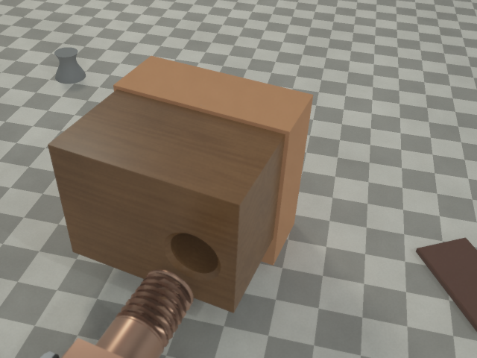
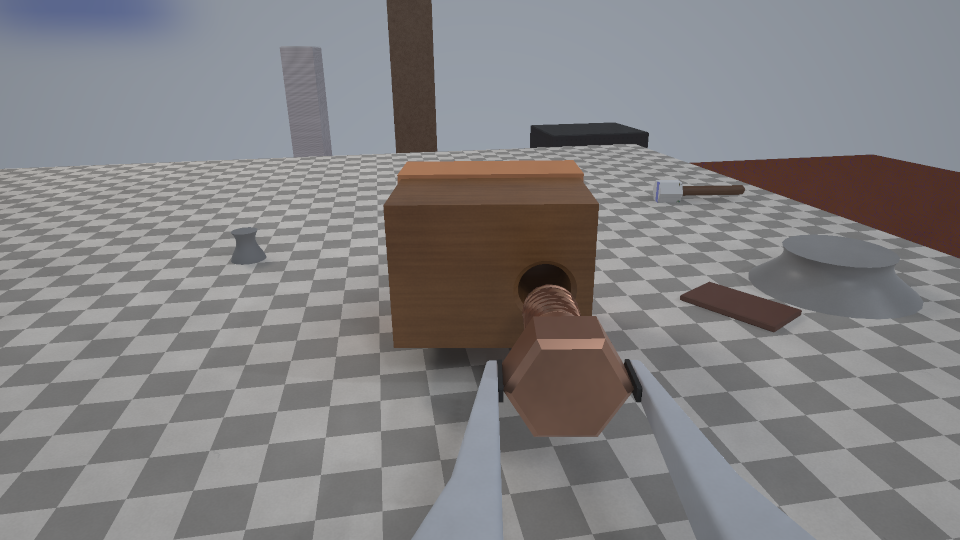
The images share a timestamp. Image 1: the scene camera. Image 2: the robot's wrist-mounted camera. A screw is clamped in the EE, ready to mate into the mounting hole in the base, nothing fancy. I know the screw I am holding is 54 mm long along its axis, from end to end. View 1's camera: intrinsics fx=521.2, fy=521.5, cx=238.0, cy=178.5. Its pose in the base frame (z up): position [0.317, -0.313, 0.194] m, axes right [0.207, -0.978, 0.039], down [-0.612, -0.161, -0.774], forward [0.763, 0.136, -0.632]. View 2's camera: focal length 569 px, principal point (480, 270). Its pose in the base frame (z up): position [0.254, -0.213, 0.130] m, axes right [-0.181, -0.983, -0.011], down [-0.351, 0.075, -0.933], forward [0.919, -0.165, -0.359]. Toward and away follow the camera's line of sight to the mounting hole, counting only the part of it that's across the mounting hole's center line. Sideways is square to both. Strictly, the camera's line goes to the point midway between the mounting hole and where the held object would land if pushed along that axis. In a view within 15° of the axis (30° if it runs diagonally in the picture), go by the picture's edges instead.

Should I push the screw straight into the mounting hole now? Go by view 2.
Yes. It's lined up and straight, so guide it straight in.
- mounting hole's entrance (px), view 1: (191, 257)
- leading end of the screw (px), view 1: (170, 288)
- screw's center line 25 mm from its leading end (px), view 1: (133, 342)
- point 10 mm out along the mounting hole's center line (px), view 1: (179, 275)
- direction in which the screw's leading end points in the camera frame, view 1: [0.39, -0.57, 0.72]
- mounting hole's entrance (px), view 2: (545, 290)
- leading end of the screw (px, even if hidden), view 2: (549, 308)
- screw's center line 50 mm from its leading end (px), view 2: (567, 385)
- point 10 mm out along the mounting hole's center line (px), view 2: (547, 301)
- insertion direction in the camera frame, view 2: [0.01, -0.36, 0.93]
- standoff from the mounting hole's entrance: 16.7 mm
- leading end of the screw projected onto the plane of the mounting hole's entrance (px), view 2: (545, 290)
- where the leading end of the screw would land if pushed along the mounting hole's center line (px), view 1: (191, 256)
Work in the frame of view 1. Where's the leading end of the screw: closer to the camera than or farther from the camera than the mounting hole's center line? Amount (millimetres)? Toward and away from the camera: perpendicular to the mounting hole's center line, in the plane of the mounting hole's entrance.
closer, 0.2 mm
